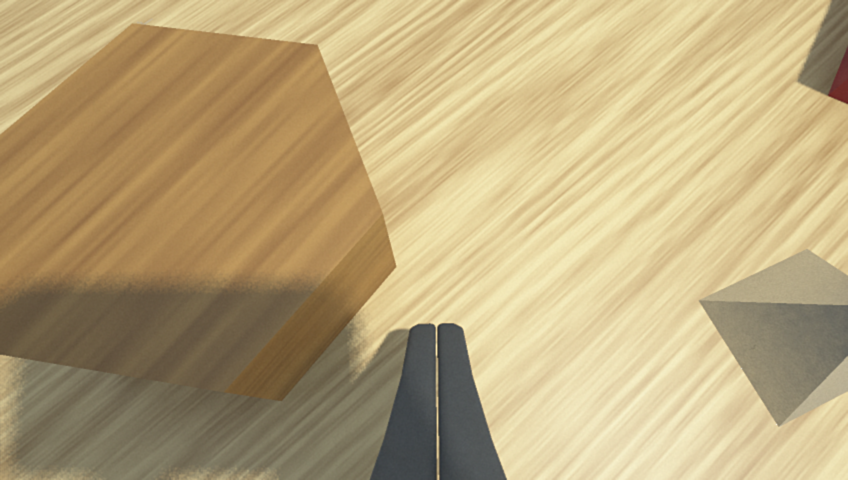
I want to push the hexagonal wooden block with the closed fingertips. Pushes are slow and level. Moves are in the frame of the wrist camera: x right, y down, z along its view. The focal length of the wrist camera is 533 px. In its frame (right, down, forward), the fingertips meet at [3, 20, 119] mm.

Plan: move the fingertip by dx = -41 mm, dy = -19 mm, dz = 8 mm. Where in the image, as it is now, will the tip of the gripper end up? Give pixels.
[262, 243]

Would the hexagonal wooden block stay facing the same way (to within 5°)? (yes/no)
yes
